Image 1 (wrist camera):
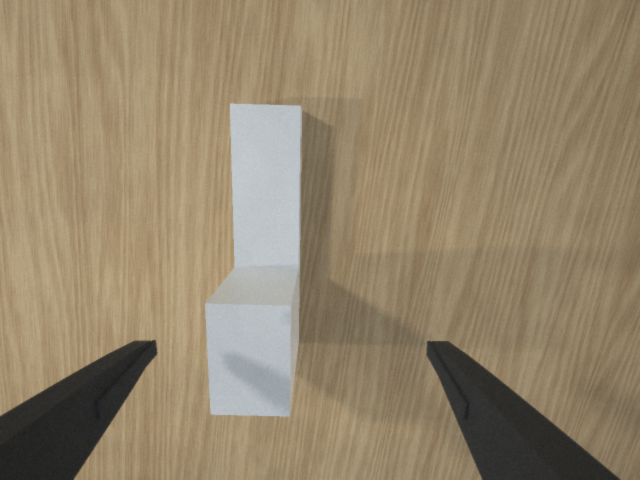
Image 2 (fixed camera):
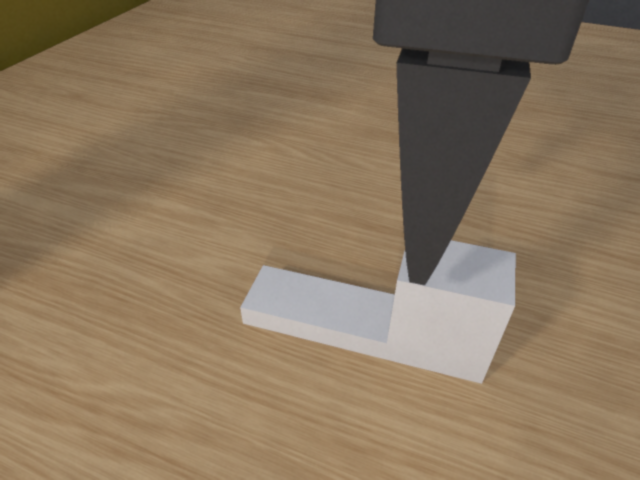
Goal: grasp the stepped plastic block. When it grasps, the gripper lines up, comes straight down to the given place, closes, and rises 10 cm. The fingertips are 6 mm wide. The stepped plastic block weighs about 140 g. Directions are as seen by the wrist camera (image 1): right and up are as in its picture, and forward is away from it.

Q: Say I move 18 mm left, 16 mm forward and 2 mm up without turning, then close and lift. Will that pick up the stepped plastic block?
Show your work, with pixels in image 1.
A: Open fingertips: (130, 329) and (369, 330)
Their height above the table: 67 mm
Way in: clear.
Between the pads: nothing. They close 3 mm short of it.
Answer: No.

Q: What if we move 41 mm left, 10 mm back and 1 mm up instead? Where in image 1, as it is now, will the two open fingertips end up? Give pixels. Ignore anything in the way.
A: (19, 353) and (311, 354)

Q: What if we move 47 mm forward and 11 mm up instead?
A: (202, 295) and (397, 295)

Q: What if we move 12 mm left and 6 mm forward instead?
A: (131, 342) and (389, 343)

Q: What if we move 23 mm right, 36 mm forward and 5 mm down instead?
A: (242, 333) and (451, 334)

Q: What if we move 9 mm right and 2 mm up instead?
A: (183, 340) and (452, 340)

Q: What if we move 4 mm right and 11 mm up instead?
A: (168, 316) and (437, 316)

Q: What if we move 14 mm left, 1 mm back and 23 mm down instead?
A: (117, 411) and (388, 412)
